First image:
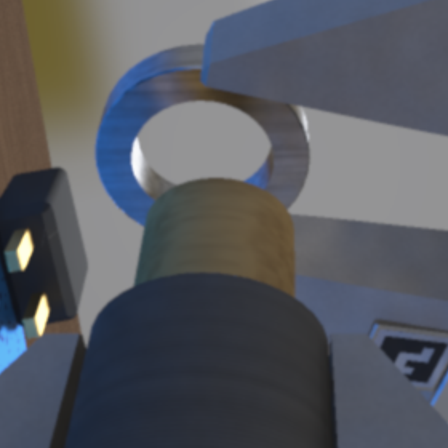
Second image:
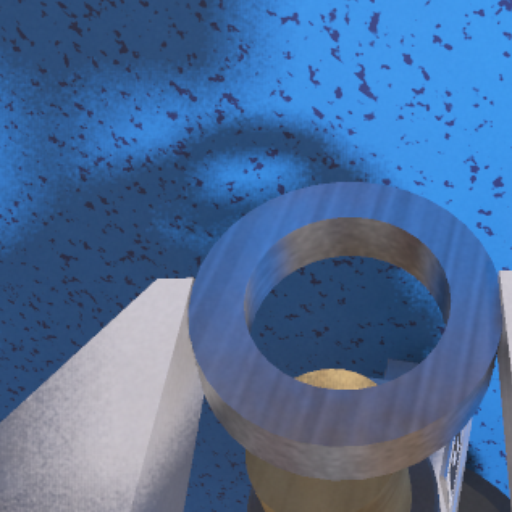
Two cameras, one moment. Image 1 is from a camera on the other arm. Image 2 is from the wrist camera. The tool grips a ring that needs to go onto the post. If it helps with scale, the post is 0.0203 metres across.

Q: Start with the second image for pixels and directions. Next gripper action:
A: Tilt the ring's rear end 7° to the left, pivoting on its leading end. Move the ring 6 mm to the left and 1 mm nearer to the camera. Then slide it straight on.
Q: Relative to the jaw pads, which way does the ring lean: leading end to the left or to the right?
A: Left
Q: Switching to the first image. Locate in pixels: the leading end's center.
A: (203, 162)
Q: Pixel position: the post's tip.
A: (219, 232)
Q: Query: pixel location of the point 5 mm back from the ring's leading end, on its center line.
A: (204, 144)
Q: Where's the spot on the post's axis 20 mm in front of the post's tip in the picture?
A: (227, 138)
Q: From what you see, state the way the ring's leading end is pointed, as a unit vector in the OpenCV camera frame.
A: [0.04, 0.57, -0.82]
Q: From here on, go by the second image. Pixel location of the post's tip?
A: (323, 440)
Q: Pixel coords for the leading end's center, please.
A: (348, 333)
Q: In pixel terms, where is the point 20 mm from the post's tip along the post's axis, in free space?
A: (297, 359)
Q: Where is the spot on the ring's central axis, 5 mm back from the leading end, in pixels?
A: (348, 308)
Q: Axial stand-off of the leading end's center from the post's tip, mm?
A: 20 mm
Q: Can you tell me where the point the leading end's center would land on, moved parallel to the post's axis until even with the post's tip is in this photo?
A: (367, 416)
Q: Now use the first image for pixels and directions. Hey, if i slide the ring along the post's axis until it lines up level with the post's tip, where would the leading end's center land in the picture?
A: (192, 257)
